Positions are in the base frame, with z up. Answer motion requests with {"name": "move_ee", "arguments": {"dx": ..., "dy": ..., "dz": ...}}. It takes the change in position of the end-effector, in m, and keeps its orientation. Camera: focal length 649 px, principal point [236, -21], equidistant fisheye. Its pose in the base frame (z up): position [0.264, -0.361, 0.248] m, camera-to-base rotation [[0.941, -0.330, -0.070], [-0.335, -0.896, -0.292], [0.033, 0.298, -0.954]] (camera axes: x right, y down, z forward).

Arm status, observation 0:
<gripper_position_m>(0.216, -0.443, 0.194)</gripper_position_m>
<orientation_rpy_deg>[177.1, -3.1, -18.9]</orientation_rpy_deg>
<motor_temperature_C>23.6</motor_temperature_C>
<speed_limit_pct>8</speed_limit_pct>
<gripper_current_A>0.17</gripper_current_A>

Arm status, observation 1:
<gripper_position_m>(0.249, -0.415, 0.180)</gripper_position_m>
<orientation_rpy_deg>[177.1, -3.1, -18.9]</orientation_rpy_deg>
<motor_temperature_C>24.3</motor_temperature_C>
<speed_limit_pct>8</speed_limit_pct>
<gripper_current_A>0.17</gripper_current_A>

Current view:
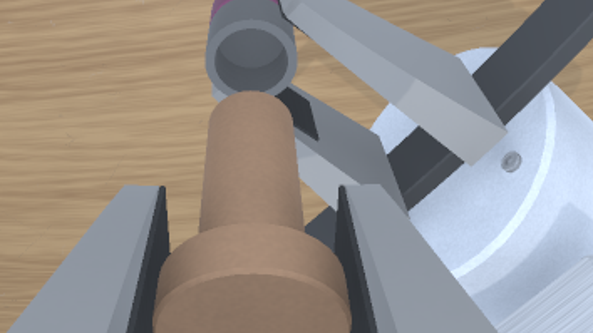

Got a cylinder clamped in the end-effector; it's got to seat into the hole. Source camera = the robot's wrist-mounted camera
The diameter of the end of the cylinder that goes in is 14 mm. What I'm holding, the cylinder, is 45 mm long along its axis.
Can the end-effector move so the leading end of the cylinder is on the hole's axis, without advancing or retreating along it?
{"name": "move_ee", "arguments": {"dx": 0.000, "dy": 0.001, "dz": 0.000}}

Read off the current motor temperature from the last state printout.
24.3 C
